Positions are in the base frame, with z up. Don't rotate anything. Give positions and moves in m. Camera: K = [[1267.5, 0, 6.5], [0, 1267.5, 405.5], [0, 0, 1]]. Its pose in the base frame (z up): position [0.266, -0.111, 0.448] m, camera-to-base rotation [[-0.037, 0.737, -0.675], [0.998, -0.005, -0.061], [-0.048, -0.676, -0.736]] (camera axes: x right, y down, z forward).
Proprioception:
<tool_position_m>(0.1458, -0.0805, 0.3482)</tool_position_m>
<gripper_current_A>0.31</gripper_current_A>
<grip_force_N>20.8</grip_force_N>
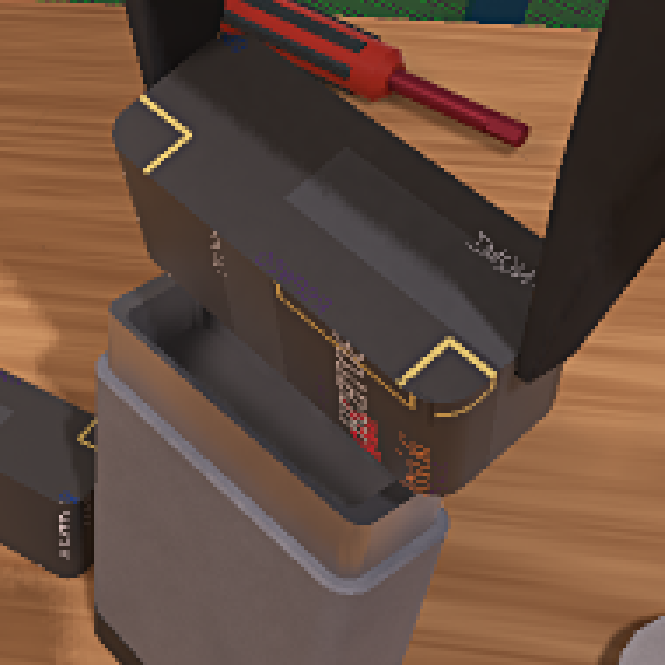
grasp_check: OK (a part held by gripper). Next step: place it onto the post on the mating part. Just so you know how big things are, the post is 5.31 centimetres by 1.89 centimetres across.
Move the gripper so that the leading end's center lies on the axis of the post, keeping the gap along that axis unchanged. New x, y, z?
(0.1451, -0.0876, 0.3482)
